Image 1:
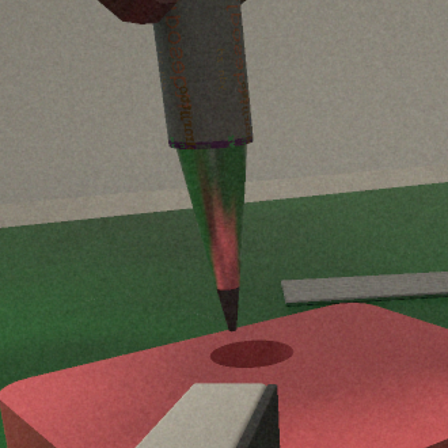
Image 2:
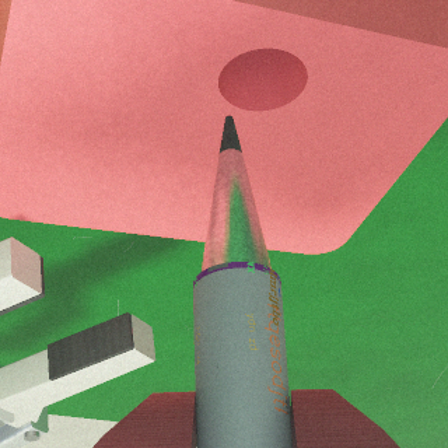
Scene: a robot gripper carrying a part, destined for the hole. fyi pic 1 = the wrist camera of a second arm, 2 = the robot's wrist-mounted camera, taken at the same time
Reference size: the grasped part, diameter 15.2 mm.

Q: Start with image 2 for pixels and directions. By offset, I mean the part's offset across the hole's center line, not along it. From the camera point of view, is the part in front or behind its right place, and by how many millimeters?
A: Behind, 0.8 mm

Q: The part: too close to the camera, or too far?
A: Too far

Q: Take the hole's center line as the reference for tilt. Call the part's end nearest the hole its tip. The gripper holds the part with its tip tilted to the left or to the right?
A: The tip is tilted to the right.

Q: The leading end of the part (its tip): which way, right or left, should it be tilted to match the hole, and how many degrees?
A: Left, 3°

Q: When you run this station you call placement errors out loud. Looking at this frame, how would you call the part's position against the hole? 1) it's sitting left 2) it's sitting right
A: 1

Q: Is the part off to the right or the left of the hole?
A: It's off to the left.
